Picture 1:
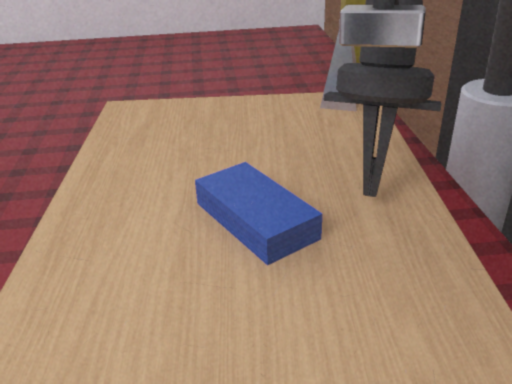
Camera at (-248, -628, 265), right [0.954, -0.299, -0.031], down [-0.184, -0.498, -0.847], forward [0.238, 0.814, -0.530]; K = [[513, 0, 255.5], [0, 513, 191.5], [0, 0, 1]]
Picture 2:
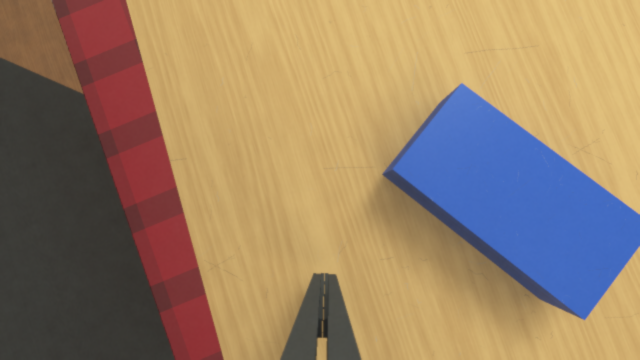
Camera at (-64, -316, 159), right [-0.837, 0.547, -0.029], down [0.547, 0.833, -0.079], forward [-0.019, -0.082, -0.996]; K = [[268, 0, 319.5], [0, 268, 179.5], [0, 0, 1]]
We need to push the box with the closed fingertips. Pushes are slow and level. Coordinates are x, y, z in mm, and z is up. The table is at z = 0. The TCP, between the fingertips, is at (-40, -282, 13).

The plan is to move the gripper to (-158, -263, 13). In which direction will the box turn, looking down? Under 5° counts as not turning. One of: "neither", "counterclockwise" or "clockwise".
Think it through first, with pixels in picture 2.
The push goes from (324, 280) to (528, 188).
In picture 2, it goes mostly right.
The center of mass is at (503, 197).
The push's line passes through the center of mass.
Pushing right, through the center of mass, slides it with almost no turn.
Answer: neither

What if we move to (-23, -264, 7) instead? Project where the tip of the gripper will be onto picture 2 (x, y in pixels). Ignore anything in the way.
(316, 323)
